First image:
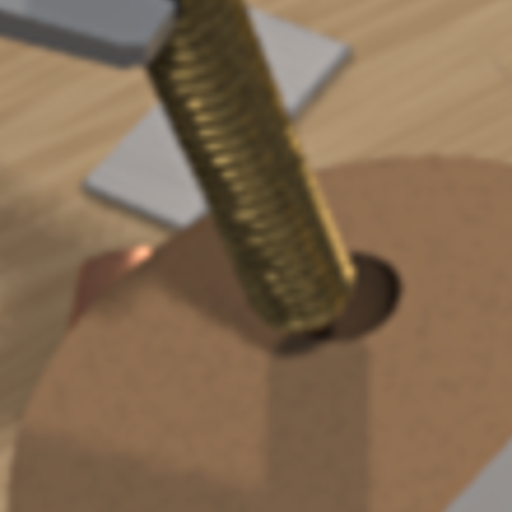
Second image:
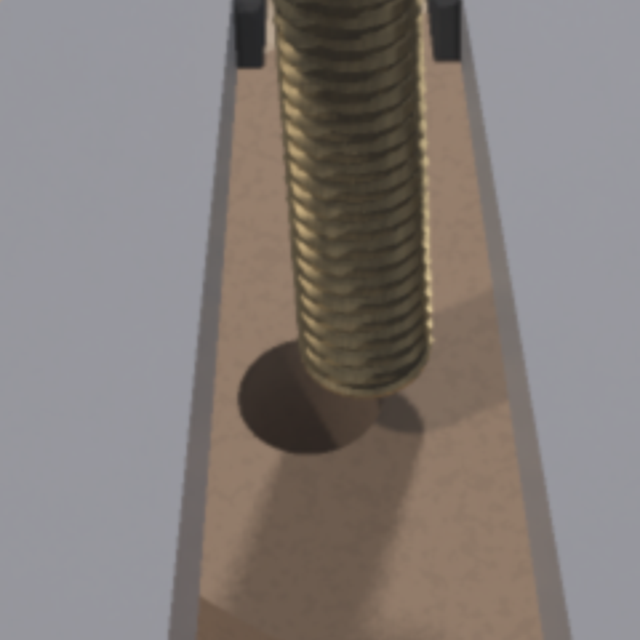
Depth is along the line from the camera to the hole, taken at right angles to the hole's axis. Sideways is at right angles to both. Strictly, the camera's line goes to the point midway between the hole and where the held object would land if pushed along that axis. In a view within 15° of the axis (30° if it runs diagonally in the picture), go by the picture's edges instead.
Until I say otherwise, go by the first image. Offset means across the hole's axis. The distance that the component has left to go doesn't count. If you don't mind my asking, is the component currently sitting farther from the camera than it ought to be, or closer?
closer
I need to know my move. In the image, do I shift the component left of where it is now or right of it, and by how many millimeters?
Right of it, 4.4 mm
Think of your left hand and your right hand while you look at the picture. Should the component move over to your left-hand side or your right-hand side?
It should move over to the right-hand side.
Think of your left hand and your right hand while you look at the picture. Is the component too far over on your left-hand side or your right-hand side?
It's too far over on the left-hand side.
